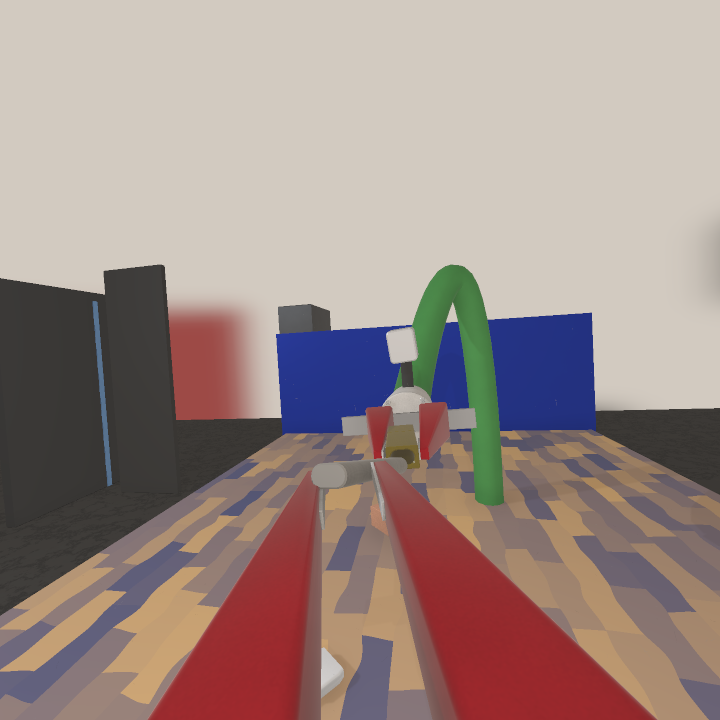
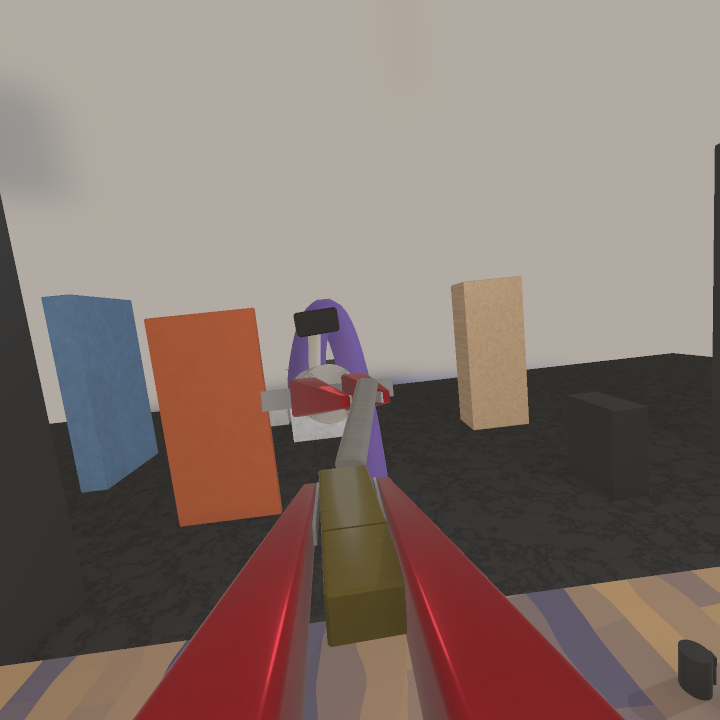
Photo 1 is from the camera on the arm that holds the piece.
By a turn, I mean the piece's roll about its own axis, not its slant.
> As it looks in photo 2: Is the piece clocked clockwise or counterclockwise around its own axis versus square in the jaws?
Counterclockwise

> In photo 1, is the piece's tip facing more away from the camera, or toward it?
Away

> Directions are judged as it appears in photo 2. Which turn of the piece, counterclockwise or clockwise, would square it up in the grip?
Clockwise
